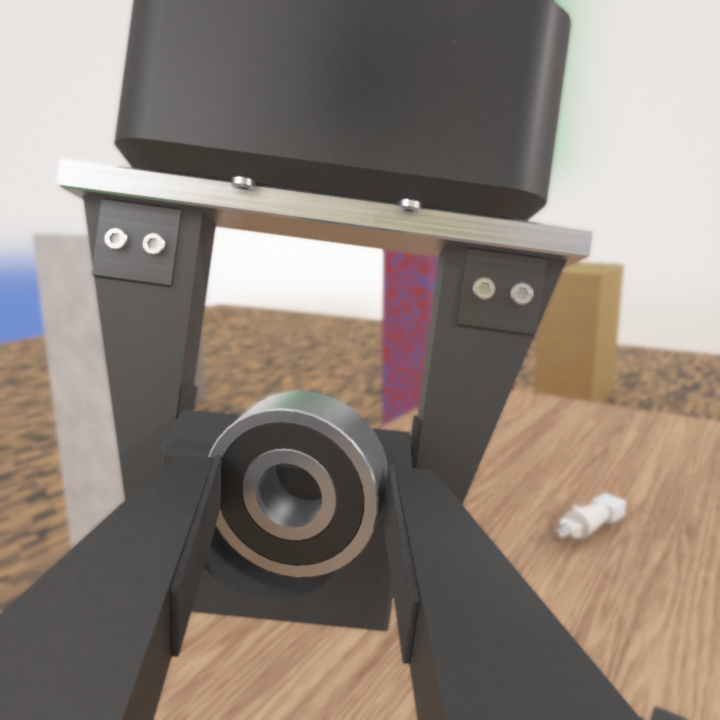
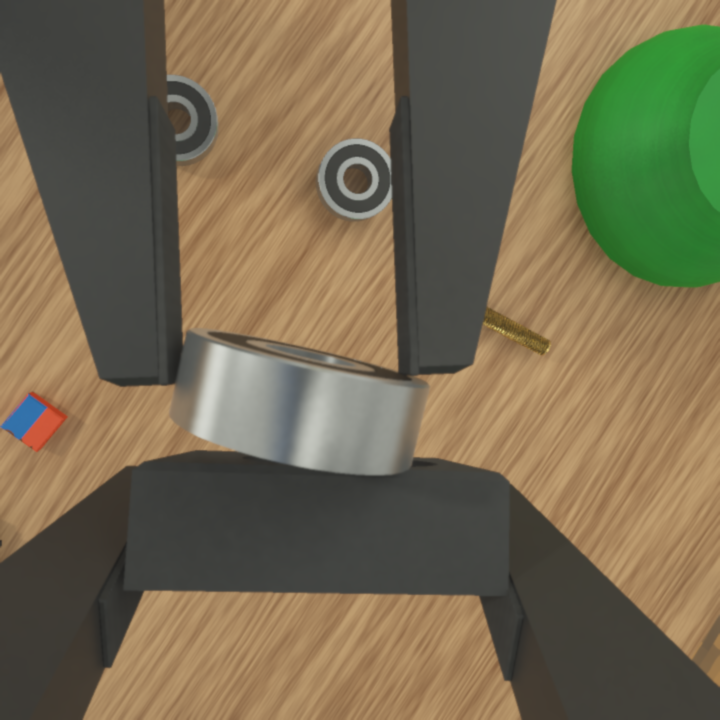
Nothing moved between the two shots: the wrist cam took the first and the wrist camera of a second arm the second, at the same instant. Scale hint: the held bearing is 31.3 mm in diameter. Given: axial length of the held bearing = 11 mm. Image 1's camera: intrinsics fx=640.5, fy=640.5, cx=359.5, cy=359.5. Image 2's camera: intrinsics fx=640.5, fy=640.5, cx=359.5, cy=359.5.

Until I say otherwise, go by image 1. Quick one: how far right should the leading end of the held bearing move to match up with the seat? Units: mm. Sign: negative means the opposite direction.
-4.3
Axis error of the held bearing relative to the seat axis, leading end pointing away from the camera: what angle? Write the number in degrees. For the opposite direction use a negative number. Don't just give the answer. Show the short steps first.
Leading end at (306,471)
10 mm back along its center line: (289,494)
If it were straight, that would be at (299,505)
The difference has a component of 7.1 px closer to the camera
At about 4.66 px/mm, that's 7.1 / 4.66 = 1.5 mm
Its back end leans asin(1.5 / 10) = 9° that way, so its leading end points farther from the camera
=> 9
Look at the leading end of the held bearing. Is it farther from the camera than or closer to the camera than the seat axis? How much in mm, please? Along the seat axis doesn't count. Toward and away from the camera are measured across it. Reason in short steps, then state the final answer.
Image 1: leading end at (306,471), seat at (266,542)
Image 2: leading end at (292,435), seat at (340,460)
Let g be the gap along the axis, d the offset away from image 1's camera, and s the offset to the right in image 1
s ≈ 4.3 mm
In image 1 it looks -14.0 mm out along the axis: 0.68 g + 0.74 d - 0.02 s = -14.0
In image 2 it looks 3.0 mm out along the axis: 1.0 g + 0.05 d = 3.0
Solving: g = 4.1 mm, d = -22.6 mm
=> Closer, 22.6 mm
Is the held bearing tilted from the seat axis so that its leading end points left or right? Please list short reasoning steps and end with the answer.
Leading end at (306,471)
10 mm back along its center line: (289,494)
If it were straight, that would be at (299,505)
The difference has a component of 11.8 px left
At about 5.81 px/mm, that's 11.8 / 5.81 = 2.0 mm
Its back end leans asin(2.0 / 10) = 12° that way, so its leading end points right
=> Right
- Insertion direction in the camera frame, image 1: [0.04, -0.43, 0.90]
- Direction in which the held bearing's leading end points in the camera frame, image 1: [0.20, -0.24, 0.95]
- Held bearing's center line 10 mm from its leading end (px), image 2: (310,359)
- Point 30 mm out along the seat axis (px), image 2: (347,279)
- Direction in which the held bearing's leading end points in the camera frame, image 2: [-0.23, 0.97, 0.06]
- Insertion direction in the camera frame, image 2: [-0.04, 0.99, -0.11]
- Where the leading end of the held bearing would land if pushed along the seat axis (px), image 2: (291,467)
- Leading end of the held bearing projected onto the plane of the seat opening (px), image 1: (308,458)
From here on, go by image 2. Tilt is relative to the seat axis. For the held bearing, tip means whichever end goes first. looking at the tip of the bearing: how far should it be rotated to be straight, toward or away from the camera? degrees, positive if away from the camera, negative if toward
-10°
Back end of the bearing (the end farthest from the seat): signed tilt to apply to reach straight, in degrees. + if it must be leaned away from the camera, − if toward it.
10°
